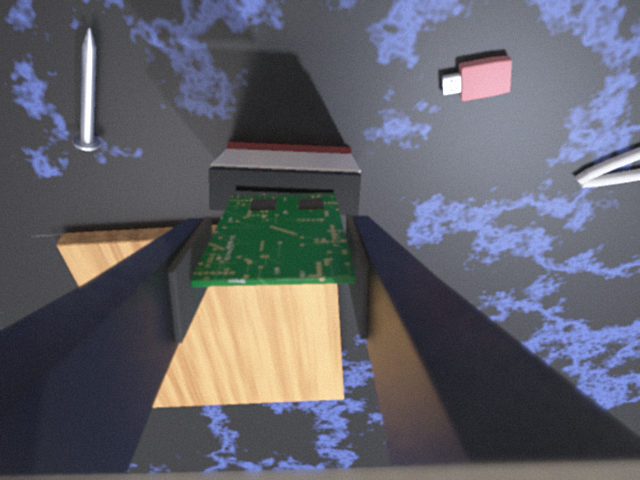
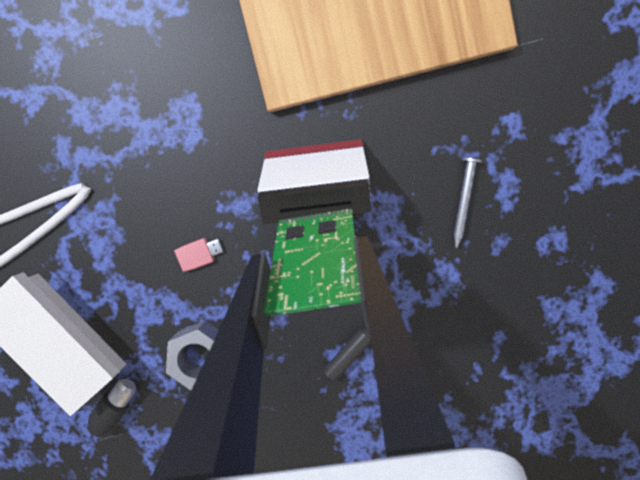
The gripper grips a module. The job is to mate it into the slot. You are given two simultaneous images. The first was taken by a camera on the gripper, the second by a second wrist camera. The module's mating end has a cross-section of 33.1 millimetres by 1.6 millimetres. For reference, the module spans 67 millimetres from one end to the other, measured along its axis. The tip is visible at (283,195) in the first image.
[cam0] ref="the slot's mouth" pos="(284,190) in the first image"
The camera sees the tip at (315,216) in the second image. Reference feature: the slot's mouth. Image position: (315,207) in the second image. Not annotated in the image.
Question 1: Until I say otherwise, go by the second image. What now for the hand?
Roll the module 3° clockwise, as seen from its tail end. Then push it straight in.
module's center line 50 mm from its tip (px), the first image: (277,251)
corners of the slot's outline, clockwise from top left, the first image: (235,185), (333,189), (333,195), (235,191)
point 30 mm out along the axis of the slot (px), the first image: (281,213)
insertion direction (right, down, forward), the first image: [-0.03, -0.31, 0.95]
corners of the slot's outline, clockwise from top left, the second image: (279,209), (351,200), (351,204), (280,213)
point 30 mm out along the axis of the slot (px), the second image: (315,240)
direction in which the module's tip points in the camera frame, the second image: [0.01, -0.50, 0.87]
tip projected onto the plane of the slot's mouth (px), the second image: (315,207)
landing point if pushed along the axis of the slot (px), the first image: (284,190)
